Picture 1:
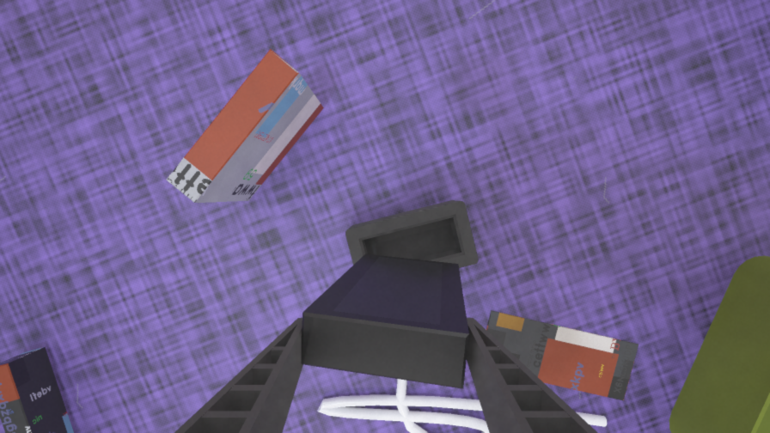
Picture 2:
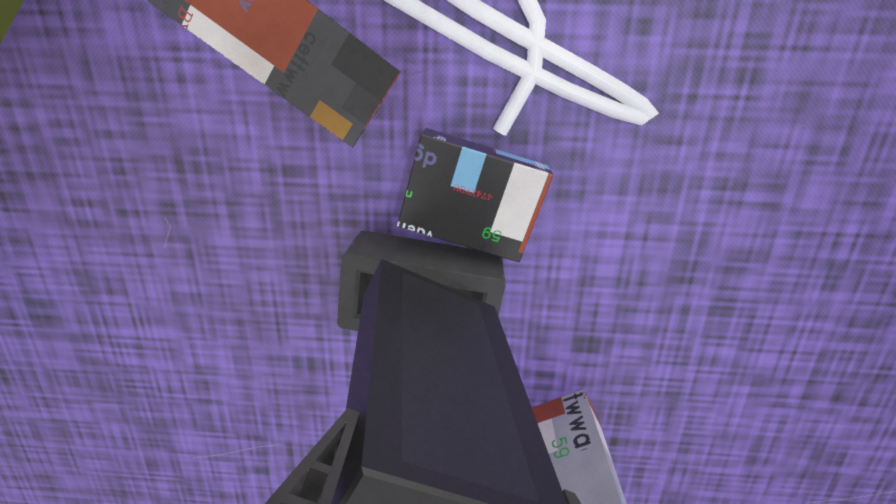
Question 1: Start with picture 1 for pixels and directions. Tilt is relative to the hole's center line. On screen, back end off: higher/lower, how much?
Lower, 2°
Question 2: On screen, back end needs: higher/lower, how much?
Higher, 2°
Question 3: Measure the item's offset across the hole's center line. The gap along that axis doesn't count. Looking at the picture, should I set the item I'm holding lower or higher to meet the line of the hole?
higher
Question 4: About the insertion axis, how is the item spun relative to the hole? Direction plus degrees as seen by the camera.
CW 19°
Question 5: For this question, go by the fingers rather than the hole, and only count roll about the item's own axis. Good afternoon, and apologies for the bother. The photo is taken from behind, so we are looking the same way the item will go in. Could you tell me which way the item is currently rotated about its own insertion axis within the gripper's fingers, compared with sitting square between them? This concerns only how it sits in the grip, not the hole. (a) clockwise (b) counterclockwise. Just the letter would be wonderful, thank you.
a
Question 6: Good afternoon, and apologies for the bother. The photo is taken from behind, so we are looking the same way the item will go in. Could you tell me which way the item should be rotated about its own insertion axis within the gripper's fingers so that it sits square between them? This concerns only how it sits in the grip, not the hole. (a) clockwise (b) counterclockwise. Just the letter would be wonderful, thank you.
b
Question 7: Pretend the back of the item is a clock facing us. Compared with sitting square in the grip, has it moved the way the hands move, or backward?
It has moved the way the hands move, 4°.
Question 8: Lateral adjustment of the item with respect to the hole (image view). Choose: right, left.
Right
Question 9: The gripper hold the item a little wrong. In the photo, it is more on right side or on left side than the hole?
Left side
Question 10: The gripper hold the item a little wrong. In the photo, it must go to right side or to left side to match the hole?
Right side
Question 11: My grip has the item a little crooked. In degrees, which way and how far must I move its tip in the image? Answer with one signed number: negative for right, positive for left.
9°
